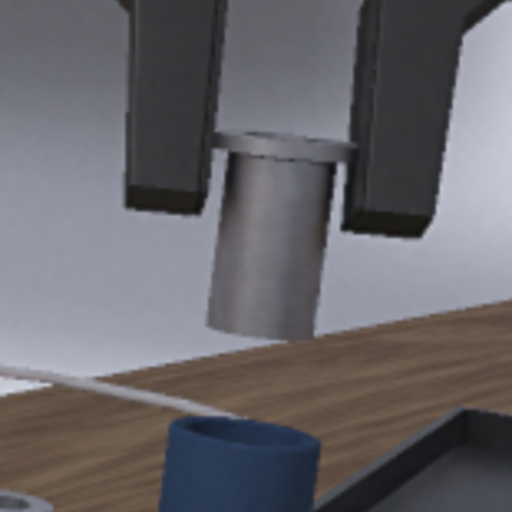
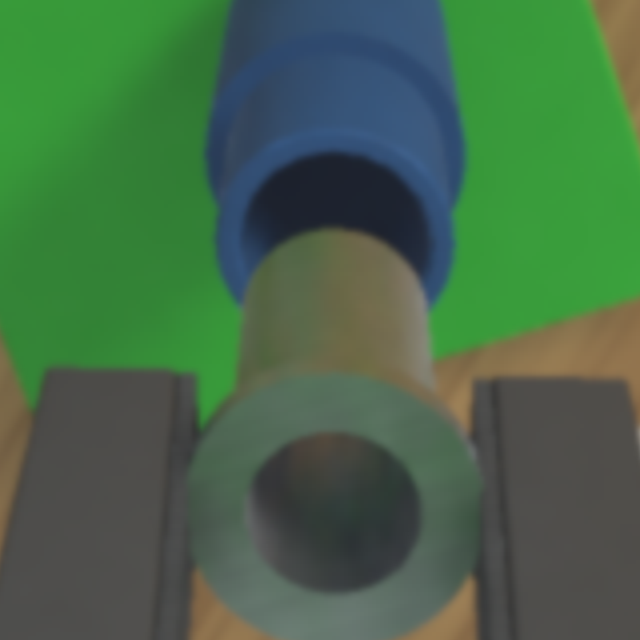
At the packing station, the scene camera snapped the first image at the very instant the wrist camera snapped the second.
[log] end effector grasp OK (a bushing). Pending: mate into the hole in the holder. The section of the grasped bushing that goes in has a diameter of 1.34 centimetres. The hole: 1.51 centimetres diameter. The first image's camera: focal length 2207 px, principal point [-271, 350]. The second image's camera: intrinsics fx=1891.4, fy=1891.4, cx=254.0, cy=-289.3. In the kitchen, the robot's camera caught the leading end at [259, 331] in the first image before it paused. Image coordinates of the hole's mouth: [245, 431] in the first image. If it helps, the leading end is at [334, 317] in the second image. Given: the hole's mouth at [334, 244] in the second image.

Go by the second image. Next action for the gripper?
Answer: It's lined up and straight, so slide it straight in.
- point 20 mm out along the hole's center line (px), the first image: [266, 277]
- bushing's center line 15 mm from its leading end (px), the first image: [275, 213]
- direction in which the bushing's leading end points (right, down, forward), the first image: [-0.09, 0.98, 0.17]
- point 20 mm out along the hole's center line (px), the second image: [334, 371]
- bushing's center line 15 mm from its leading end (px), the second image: [334, 428]
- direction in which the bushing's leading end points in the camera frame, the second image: [0.04, -0.16, 0.99]
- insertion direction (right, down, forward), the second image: [0.04, -0.16, 0.99]
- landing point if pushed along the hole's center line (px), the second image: [334, 237]
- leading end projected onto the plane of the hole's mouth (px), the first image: [245, 432]
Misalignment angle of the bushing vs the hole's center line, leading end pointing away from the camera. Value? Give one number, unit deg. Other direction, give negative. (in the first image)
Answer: 0
